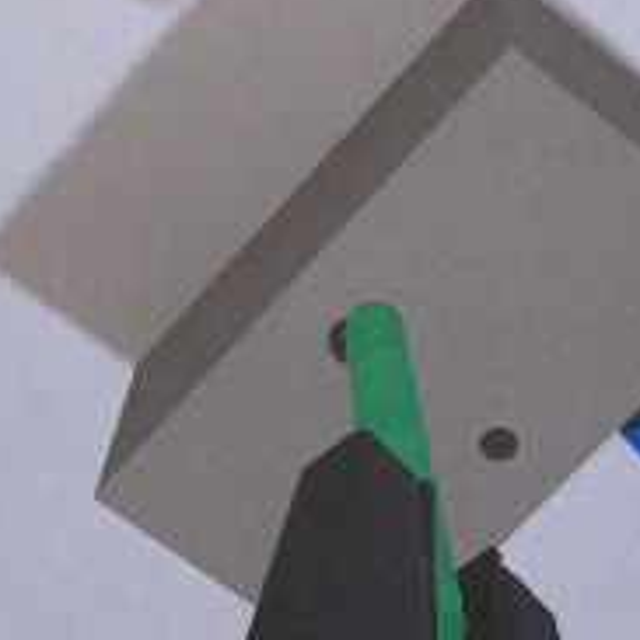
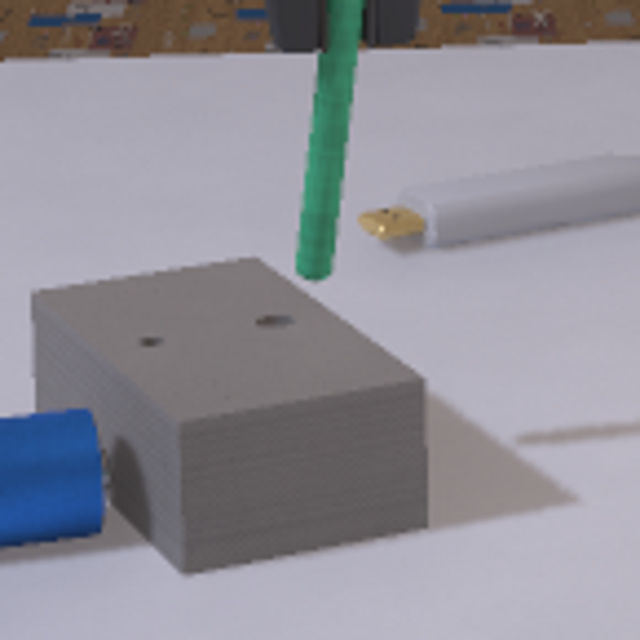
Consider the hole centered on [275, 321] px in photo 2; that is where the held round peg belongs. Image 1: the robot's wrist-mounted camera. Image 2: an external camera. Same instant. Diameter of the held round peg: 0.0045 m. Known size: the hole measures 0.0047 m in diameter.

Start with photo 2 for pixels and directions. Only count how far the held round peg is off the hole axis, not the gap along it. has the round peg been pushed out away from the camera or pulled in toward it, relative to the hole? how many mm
pulled in toward the camera, 4.6 mm
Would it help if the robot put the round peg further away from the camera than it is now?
Yes
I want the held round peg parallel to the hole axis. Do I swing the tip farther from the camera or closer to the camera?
Closer
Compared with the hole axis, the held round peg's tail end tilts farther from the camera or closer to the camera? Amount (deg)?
10.9 deg closer
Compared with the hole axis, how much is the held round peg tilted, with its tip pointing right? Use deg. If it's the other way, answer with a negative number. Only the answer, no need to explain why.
-7.3
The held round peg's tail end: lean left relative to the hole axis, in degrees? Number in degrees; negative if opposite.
-7.3
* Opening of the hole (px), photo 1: (356, 341)
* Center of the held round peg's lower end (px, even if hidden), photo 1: (373, 326)
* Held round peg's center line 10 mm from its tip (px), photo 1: (383, 387)
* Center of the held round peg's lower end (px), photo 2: (313, 274)
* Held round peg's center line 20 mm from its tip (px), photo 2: (330, 119)
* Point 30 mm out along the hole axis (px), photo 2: (267, 74)
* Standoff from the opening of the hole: 6.9 mm
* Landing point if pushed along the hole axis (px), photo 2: (314, 331)
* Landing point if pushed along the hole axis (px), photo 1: (376, 273)
